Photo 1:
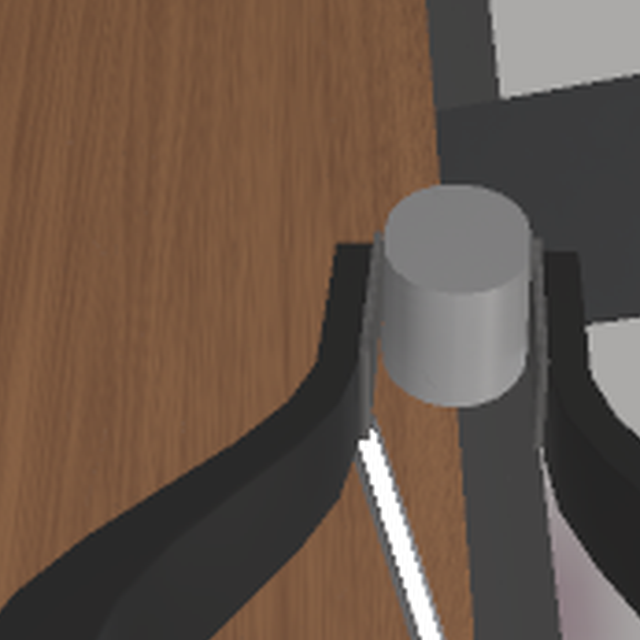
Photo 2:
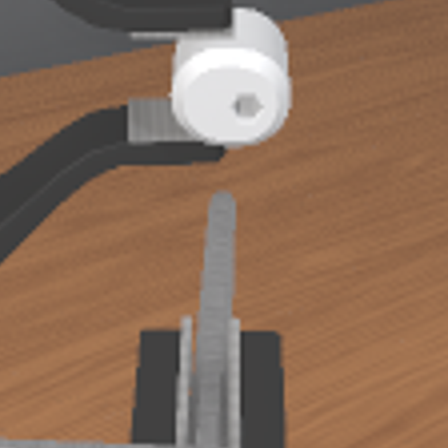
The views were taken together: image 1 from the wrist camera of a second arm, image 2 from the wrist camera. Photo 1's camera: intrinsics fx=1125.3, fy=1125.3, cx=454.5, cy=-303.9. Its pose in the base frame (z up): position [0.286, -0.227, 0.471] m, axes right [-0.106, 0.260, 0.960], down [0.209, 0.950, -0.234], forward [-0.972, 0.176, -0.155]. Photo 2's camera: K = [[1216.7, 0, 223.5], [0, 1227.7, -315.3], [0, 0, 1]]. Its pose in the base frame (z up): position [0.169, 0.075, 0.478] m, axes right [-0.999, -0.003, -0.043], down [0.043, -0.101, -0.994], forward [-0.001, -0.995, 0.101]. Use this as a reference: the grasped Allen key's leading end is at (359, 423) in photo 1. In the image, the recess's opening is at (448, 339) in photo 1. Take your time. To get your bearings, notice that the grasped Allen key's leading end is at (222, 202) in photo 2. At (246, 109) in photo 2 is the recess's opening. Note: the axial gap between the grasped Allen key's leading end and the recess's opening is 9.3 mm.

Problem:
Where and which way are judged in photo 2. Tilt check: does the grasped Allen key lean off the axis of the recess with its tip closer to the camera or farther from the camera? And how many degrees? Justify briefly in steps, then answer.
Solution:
If it were straight, the grasped Allen key would be seen about 34° from end-on
It's seen about 17° from end-on
Its tail end leans 34 - 17 = 17° closer to the camera, so its tip points farther from the camera
Final answer: 17° farther
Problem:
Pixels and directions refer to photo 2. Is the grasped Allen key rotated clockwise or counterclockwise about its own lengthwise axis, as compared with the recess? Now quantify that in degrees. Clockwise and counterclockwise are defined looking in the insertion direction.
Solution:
Can't tell exactly from this view: probably between 19° clockwise and 16° counterclockwise. A closer look or another angle would help.
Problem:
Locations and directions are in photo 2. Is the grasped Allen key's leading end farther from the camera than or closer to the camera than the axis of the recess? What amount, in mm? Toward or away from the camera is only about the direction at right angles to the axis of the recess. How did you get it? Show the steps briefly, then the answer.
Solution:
Photo 2: tip at (222, 202), recess at (246, 109)
Photo 1: tip at (359, 423), recess at (448, 339)
Let g be the gap along the axis, d the offset away from photo 2's camera, and s the offset to the right in photo 2
s ≈ -3.8 mm
In photo 2 it looks 13.5 mm out along the axis: 0.5 g + 0.87 d + 0.02 s = 13.5
In photo 1 it looks 9.2 mm out along the axis: 0.76 g - 0.03 d - 0.65 s = 9.2
Solving: g = 9.3 mm, d = 10.3 mm
Final answer: 10.3 mm farther
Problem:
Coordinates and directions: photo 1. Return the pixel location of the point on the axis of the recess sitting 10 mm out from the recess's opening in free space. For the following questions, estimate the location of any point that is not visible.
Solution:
(446, 409)
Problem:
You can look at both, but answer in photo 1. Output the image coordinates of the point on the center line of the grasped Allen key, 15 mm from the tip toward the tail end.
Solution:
(392, 525)
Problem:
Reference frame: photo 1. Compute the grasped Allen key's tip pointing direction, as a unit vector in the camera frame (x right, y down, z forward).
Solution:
[-0.26, -0.95, -0.16]
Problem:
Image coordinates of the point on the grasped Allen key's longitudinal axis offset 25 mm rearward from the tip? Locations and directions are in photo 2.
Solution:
(218, 262)
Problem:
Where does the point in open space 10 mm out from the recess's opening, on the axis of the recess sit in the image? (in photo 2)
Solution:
(247, 144)
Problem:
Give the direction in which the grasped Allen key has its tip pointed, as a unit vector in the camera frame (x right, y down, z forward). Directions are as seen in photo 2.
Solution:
[0.02, 0.10, 1.00]
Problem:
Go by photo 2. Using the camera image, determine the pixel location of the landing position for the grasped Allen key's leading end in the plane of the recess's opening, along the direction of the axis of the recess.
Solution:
(223, 167)
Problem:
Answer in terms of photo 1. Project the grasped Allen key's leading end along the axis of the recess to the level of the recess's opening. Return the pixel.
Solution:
(360, 357)
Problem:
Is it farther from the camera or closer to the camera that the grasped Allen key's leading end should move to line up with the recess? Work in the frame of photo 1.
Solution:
Farther
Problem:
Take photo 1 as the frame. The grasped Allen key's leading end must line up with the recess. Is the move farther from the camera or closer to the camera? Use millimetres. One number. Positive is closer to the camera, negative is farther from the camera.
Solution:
-2.9
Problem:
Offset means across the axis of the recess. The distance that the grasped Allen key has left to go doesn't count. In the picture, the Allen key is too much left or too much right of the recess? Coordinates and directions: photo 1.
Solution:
Too much left
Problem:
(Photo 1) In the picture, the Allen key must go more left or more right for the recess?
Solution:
More right
